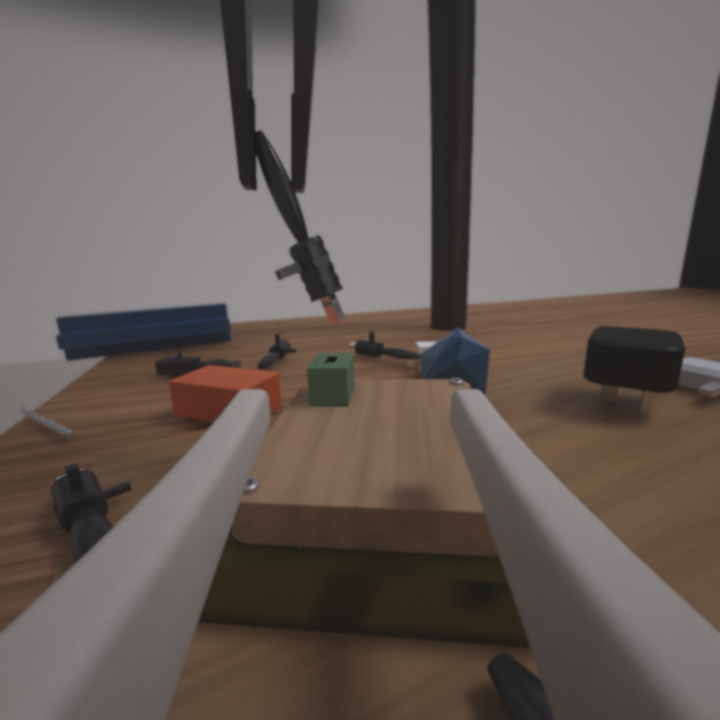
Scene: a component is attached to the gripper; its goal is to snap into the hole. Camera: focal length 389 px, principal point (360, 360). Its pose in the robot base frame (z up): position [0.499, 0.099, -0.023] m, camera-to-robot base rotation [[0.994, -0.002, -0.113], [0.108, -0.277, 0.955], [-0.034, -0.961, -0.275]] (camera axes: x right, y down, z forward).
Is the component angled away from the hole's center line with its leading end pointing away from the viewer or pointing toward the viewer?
toward
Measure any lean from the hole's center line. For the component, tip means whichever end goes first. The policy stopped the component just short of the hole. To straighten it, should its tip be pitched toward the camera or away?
Its tip should be pitched away from the camera.
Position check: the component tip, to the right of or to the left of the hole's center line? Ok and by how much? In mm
right, 3.6 mm
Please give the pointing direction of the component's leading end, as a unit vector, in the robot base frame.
[0.36, -0.01, -0.93]
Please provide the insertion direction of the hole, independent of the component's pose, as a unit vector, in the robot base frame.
[0.00, 0.00, -1.00]
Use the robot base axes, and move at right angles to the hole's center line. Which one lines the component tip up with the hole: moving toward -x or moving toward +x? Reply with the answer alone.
-x
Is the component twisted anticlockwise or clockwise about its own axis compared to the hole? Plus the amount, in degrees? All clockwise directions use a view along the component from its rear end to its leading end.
anticlockwise, 37°
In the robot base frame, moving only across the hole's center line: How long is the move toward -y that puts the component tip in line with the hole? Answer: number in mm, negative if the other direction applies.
+0.5
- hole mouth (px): (331, 359)
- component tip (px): (338, 321)
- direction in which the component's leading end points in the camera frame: [0.39, 0.90, 0.21]
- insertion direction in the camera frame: [0.03, 0.96, 0.28]
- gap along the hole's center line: 15.1 mm
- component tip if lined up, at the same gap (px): (329, 321)
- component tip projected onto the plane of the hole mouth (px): (340, 359)
